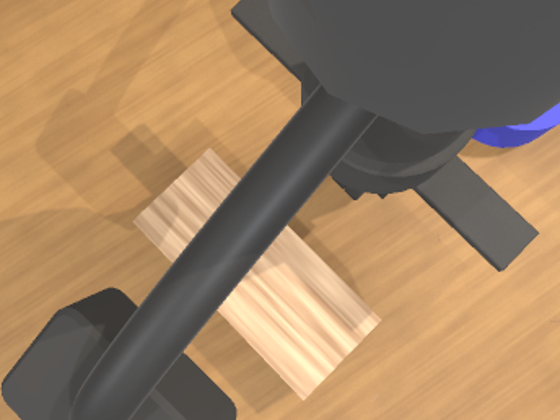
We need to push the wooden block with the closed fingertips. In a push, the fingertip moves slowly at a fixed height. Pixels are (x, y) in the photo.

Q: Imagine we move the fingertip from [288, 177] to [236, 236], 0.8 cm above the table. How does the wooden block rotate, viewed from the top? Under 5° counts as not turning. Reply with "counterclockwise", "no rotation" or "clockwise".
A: counterclockwise
